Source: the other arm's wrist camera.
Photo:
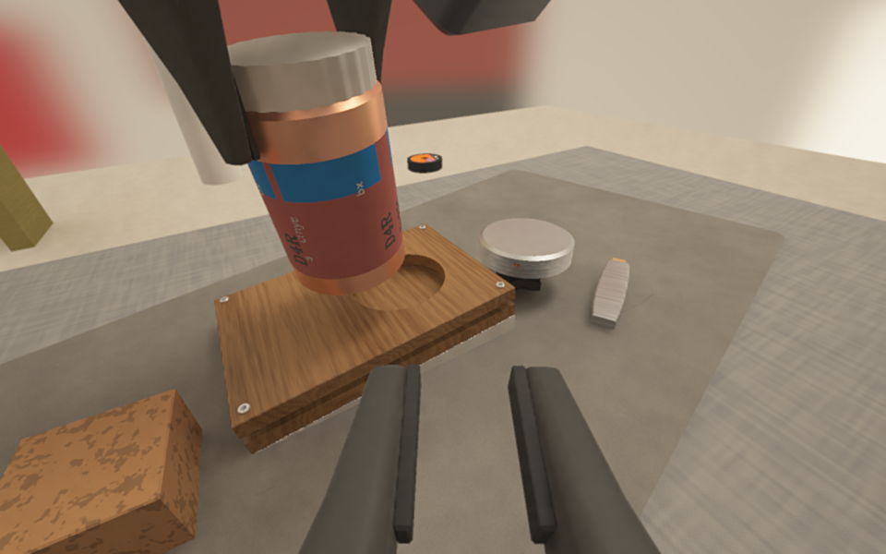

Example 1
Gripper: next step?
Swing the grasped object's back end 8° further from the camera, pivoting on its leading end. Move the grasped object 21.0 mm to the right and 13.7 mm further from the camera. Then guide it straight in.
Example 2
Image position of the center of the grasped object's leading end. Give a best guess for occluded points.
(351, 259)
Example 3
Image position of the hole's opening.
(398, 279)
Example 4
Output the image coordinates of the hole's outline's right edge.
(443, 268)
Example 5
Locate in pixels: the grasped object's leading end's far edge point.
(347, 231)
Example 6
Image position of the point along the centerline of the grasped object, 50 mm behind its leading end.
(324, 161)
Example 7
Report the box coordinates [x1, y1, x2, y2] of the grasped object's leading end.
[300, 230, 401, 295]
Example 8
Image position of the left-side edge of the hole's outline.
(351, 290)
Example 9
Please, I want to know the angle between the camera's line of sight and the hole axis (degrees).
55°
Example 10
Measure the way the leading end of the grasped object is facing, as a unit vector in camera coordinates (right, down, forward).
[0.04, 0.73, 0.68]
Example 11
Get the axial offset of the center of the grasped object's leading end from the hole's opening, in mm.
27.3 mm
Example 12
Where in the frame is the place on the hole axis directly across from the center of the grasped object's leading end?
(389, 237)
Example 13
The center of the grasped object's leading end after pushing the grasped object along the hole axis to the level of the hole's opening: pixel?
(364, 302)
